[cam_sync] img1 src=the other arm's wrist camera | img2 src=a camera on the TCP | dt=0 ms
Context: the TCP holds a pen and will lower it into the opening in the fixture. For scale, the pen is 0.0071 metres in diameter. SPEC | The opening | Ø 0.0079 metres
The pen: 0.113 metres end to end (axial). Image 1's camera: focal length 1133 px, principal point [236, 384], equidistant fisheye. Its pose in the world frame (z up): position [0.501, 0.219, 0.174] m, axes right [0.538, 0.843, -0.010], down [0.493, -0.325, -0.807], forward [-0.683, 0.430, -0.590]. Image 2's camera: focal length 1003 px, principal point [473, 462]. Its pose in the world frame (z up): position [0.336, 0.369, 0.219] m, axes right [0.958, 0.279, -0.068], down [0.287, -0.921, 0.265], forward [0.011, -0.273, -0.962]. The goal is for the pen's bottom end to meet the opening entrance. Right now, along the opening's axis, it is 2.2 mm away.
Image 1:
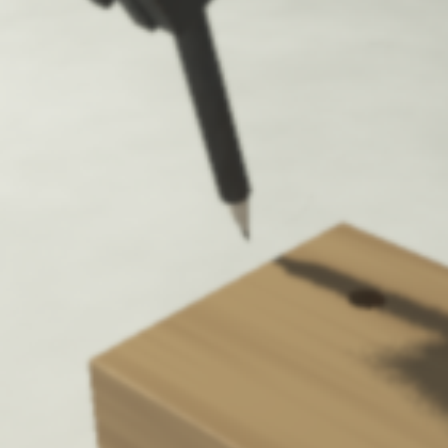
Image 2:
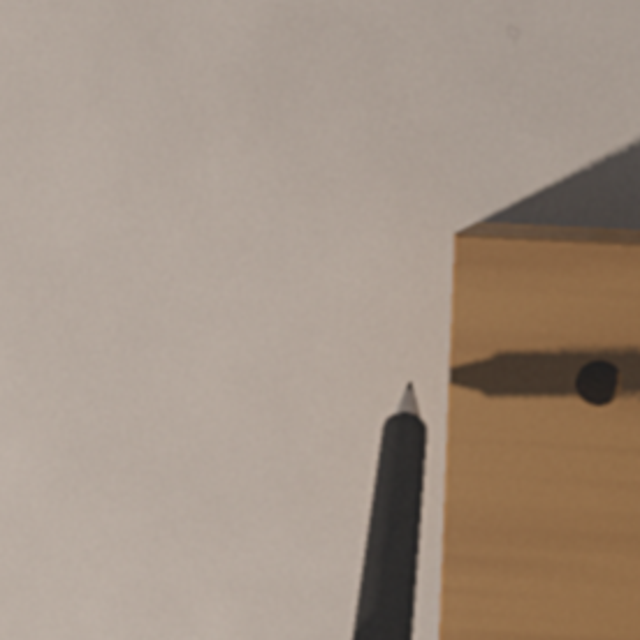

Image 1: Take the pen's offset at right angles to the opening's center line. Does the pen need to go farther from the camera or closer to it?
Closer to the camera, by 18.9 mm.
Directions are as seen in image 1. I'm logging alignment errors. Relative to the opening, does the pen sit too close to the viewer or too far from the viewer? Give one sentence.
It sits too far from the viewer.
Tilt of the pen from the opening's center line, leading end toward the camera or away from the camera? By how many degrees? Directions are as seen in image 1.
away, 18°
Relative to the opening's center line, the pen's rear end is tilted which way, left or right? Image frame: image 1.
left
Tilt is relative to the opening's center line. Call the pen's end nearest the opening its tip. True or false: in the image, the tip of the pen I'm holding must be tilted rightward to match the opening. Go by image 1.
False
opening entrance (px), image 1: [366, 299]
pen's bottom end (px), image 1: [247, 240]
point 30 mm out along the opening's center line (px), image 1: [374, 162]
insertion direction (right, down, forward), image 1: [0.01, 0.81, 0.59]
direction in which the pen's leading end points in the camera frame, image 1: [0.19, 0.58, 0.79]
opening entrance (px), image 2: [598, 383]
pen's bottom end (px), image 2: [410, 383]
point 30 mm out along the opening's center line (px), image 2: [610, 424]
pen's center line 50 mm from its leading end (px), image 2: [387, 588]
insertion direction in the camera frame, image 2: [0.07, -0.26, 0.96]
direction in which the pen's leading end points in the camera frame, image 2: [0.00, -0.58, 0.82]
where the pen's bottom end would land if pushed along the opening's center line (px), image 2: [411, 380]
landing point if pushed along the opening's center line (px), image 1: [247, 249]
